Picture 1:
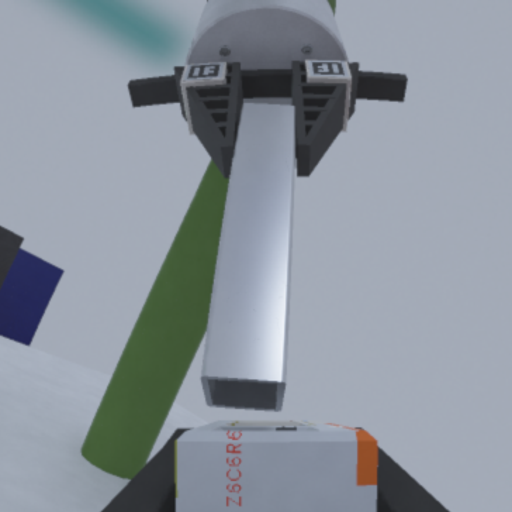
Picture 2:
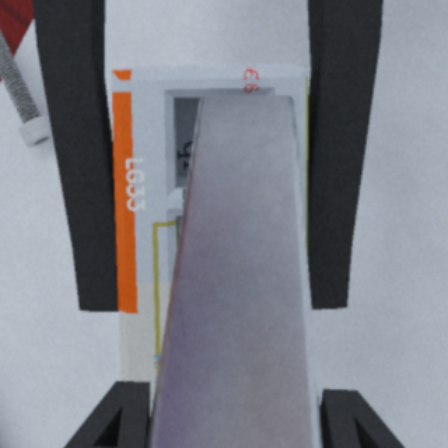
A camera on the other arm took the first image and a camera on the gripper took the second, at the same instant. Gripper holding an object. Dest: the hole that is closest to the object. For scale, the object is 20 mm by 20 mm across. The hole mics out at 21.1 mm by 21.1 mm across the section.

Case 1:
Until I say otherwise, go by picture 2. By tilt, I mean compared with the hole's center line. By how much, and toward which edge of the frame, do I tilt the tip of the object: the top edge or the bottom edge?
21° toward the bottom edge

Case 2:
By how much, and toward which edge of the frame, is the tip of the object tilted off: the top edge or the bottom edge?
21° toward the top edge

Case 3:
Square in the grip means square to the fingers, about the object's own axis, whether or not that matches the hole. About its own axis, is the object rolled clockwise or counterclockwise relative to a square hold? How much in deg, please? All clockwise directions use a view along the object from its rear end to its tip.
Counterclockwise, 3 degrees

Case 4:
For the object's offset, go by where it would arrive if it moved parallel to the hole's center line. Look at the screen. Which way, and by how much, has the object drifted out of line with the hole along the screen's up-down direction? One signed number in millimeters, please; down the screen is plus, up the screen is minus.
-2.4 mm

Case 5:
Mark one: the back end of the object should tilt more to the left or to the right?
right

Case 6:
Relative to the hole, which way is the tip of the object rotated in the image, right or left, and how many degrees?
Right, 4 degrees

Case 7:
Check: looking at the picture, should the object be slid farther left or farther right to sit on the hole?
Farther left
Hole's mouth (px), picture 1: [265, 428]
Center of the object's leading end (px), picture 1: [243, 395]
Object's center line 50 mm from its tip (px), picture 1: [257, 239]
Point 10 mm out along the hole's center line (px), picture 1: [265, 388]
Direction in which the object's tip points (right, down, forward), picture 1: [-0.07, 0.91, -0.40]
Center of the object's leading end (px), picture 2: [246, 137]
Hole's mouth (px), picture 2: [220, 143]
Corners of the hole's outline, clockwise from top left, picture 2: [172, 98], [266, 96], [266, 188], [174, 189]
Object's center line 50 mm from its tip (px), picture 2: [241, 275]
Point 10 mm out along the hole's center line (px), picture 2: [221, 149]
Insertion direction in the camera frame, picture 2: [0.03, -0.15, 0.99]
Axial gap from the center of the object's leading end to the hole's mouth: 8.3 mm
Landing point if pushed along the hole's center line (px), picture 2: [244, 133]
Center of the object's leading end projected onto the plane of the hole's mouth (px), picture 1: [243, 428]
